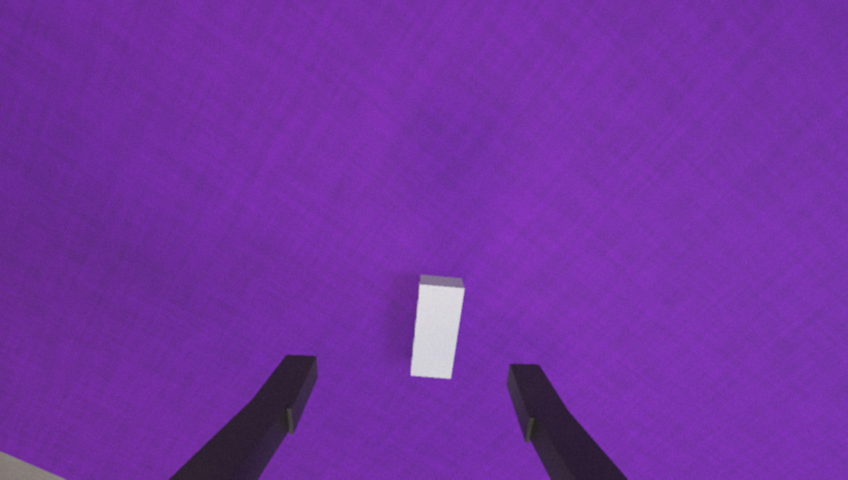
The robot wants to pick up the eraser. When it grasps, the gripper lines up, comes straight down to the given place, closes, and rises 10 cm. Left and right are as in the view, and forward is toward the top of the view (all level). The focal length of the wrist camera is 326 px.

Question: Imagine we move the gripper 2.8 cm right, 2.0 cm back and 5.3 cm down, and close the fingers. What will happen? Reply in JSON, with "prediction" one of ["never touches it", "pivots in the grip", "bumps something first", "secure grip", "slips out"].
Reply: {"prediction": "secure grip"}

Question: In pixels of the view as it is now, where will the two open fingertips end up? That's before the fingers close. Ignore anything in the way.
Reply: (402, 330) and (531, 335)

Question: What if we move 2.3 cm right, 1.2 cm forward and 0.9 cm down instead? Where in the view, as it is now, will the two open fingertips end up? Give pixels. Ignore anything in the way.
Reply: (380, 324) and (562, 332)

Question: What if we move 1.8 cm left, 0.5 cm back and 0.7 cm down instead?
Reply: (279, 364) and (458, 370)

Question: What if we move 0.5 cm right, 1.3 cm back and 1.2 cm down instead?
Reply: (341, 373) and (509, 379)

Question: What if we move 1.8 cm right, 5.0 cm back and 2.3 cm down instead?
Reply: (379, 419) and (525, 424)
